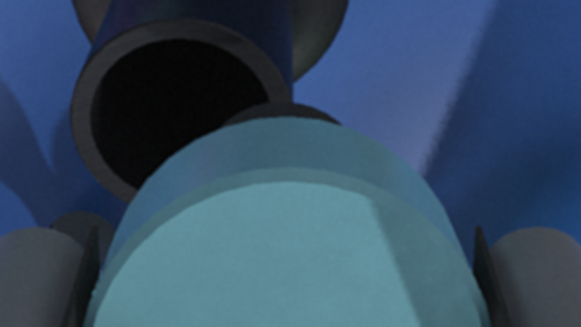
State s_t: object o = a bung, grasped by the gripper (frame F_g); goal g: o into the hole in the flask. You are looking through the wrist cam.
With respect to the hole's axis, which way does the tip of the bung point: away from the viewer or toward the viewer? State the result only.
away
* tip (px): (282, 187)
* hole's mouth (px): (181, 122)
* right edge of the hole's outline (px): (272, 130)
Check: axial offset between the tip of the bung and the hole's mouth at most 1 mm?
no
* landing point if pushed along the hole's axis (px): (283, 131)
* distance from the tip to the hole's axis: 16.0 mm
